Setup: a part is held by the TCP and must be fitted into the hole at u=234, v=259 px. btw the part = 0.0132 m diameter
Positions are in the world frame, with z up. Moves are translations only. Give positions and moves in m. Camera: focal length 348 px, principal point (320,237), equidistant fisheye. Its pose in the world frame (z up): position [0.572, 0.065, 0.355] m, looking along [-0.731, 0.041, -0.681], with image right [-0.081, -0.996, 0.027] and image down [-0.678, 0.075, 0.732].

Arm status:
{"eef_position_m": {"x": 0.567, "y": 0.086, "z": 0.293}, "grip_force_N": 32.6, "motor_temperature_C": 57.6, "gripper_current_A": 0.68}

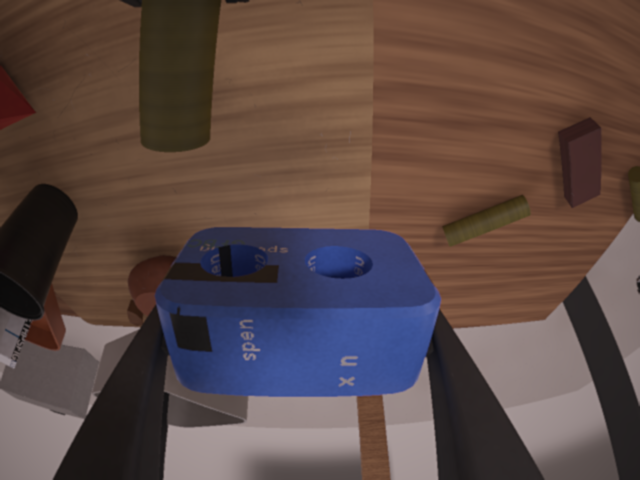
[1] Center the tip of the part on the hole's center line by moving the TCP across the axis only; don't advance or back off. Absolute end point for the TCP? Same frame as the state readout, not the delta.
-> {"x": 0.565, "y": 0.077, "z": 0.291}
